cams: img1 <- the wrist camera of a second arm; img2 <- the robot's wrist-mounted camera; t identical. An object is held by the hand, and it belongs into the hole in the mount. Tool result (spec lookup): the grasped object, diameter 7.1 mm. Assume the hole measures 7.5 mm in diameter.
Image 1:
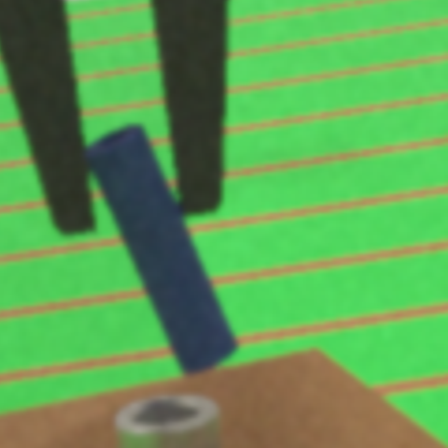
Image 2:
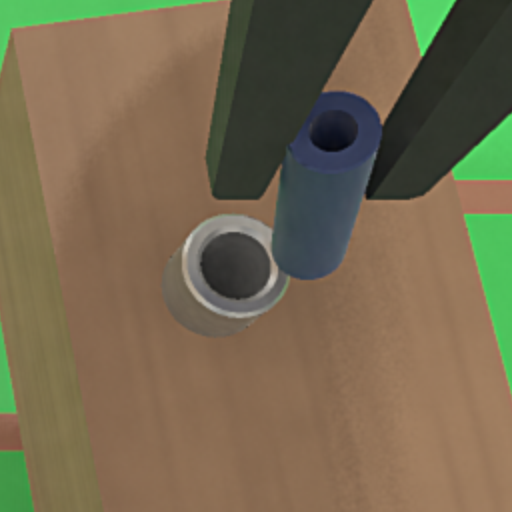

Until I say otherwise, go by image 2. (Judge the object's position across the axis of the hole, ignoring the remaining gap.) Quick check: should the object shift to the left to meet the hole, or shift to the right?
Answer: It should shift to the left.
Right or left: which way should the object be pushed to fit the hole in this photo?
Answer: It should be pushed to the left.
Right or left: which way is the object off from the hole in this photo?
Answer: It's off to the right.
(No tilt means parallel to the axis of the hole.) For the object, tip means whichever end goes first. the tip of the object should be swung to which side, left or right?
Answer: left
